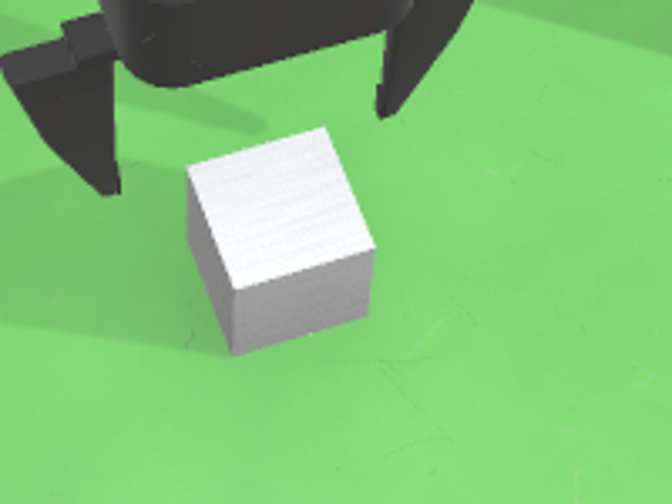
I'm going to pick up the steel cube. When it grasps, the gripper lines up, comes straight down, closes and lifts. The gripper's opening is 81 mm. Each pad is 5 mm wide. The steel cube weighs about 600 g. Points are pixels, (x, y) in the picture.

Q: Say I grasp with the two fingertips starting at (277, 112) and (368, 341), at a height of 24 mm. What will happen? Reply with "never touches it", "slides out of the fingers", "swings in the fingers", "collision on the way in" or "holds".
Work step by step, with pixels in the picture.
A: Way in: clear.
The fingers overlap it by 19 mm from their tips.
Width at the pads: 42 mm
Once gripped, the pads press on it head-on.
Weight: about 600 g
Center of mass: (278, 242), 14 mm horizontally from the middle of where it's gripped
The pads can hold that.
Answer: holds
